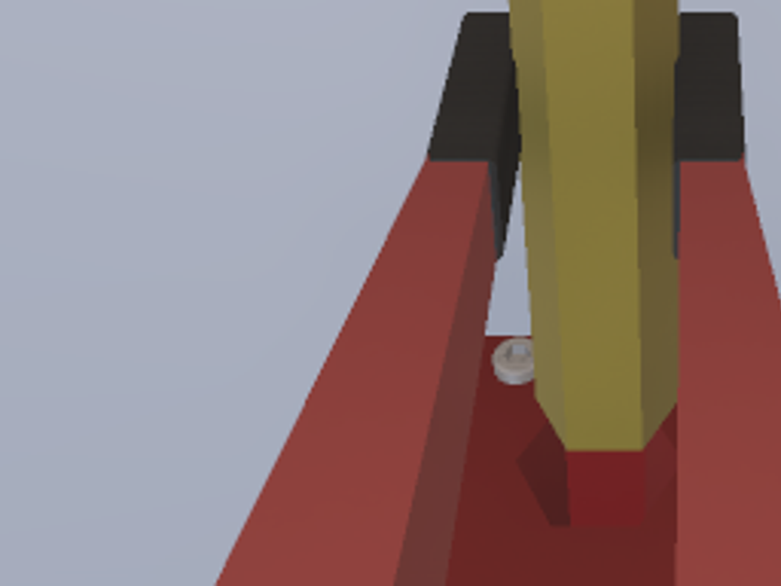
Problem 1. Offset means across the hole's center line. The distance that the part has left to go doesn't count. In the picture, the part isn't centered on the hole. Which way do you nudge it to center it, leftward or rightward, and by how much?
Leftward, 1.3 mm
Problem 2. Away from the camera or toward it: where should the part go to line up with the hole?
Toward it
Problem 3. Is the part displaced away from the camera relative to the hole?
Yes
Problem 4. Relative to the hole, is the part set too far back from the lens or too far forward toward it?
Too far back from the lens, 3.3 mm.
